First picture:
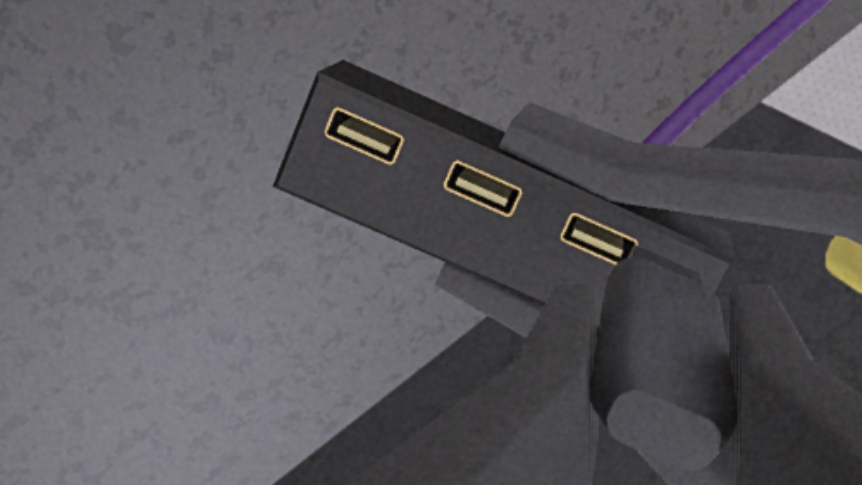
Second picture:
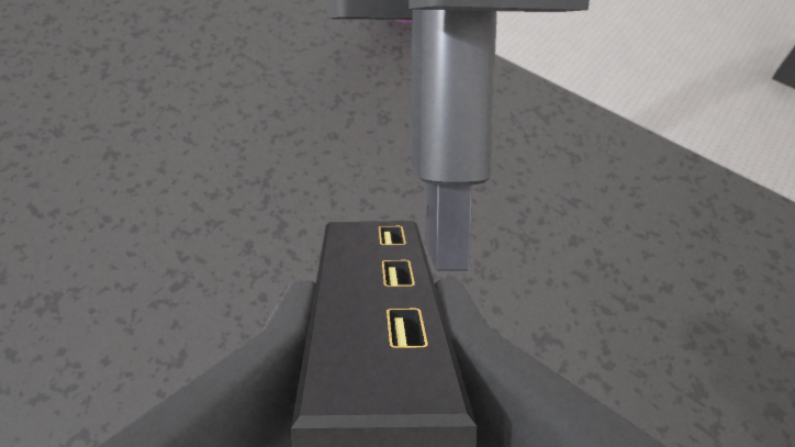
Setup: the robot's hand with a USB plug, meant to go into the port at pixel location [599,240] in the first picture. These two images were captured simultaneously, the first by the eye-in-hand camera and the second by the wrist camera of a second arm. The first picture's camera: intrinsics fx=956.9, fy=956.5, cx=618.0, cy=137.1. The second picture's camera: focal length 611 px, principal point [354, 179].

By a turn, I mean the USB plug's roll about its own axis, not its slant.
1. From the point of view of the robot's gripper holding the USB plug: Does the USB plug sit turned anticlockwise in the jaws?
No
